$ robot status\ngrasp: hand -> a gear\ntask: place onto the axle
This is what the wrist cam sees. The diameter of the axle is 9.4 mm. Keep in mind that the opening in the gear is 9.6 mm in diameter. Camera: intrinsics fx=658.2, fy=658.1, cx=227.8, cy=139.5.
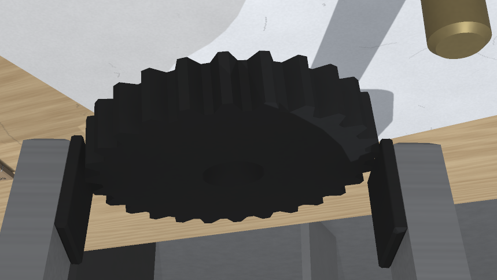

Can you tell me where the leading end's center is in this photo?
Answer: (229, 130)

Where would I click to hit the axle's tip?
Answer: (460, 46)

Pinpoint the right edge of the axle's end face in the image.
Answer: (484, 43)

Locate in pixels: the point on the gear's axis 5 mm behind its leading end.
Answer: (232, 159)

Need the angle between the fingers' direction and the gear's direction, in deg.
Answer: 12

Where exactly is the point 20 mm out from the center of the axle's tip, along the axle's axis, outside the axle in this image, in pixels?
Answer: (480, 168)

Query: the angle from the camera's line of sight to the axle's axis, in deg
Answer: 58

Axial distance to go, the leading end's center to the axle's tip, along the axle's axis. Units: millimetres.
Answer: 10.1 mm

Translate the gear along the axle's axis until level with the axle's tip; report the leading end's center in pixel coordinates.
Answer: (230, 74)

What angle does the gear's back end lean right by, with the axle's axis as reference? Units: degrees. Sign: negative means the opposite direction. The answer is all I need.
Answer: 5

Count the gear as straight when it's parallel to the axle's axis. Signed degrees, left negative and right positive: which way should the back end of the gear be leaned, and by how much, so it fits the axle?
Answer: -5°

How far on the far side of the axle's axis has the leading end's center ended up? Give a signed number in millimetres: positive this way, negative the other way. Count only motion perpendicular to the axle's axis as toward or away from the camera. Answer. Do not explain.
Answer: 2.2
